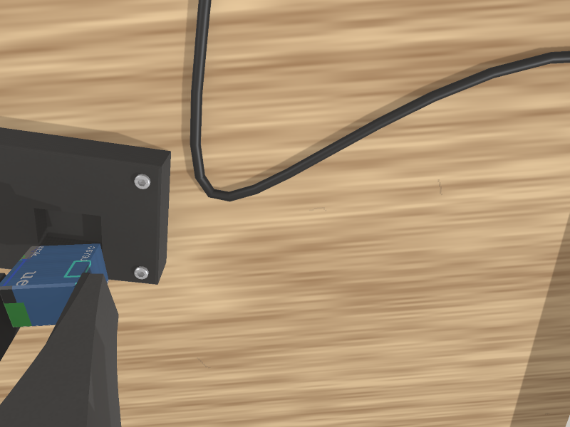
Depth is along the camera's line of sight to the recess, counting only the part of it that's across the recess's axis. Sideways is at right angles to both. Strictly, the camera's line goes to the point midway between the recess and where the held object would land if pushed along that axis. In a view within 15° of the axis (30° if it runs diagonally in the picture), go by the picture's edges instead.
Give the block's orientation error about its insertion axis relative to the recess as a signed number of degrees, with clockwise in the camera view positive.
-9.2°
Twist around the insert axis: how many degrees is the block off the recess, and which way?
9.2°, counterclockwise
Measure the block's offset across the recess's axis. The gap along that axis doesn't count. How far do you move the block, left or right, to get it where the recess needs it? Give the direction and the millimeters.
6.5 mm left
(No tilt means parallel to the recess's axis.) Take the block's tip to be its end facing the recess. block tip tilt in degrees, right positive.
-2.0
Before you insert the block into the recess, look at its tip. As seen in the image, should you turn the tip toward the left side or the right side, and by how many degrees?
The right side, 2.0 degrees
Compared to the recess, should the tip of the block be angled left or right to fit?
Right.
